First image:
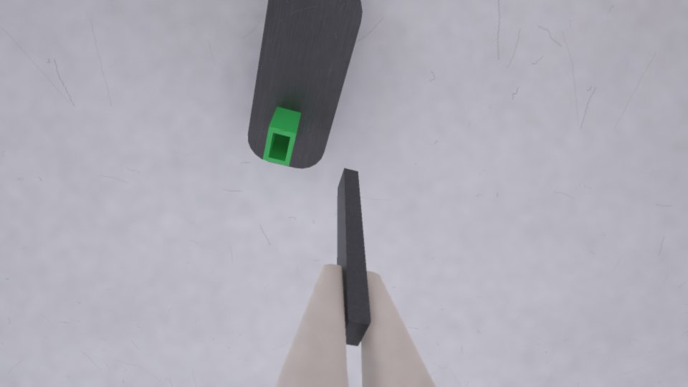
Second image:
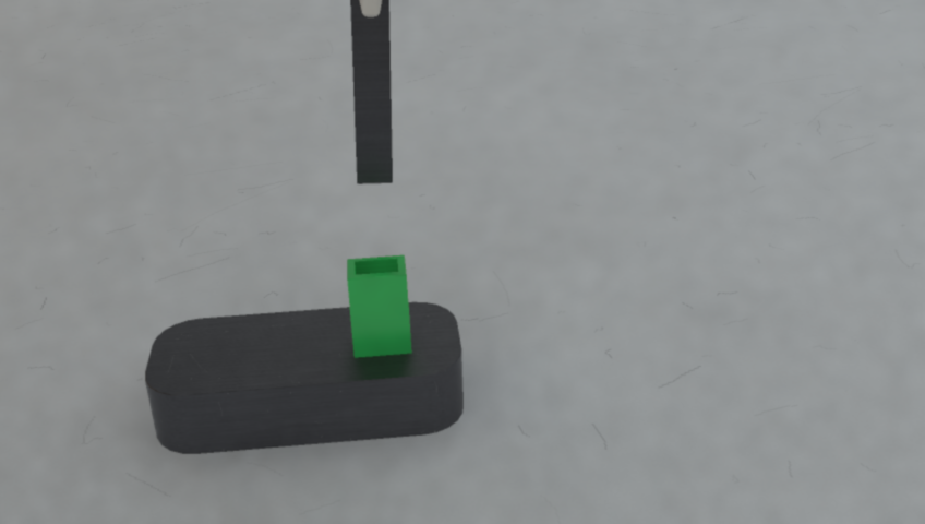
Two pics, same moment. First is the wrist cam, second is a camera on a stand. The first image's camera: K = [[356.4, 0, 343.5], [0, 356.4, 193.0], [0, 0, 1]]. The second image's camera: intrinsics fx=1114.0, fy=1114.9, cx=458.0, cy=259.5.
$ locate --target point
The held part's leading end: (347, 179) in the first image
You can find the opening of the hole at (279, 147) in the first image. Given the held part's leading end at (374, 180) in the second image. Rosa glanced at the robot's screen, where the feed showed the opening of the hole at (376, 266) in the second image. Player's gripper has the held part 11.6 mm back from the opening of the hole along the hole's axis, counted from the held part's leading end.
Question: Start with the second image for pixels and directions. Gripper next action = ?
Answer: Tilt the held part's back end 2.5 degrees to the left, pivoting on its tip. Move the held part 1 mm to the left and 30 mm toward the viewer. Then guide it straight in.

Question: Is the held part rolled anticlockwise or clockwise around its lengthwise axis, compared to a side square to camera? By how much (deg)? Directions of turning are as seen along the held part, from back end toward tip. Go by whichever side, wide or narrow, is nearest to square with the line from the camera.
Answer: 0.9 degrees anticlockwise
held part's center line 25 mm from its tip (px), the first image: (349, 217)
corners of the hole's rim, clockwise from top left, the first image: (273, 132), (290, 137), (285, 161), (268, 157)
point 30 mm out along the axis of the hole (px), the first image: (268, 183)
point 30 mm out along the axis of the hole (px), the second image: (368, 166)
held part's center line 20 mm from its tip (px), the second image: (372, 115)
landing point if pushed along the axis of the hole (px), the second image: (377, 215)
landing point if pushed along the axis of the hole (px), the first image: (346, 166)
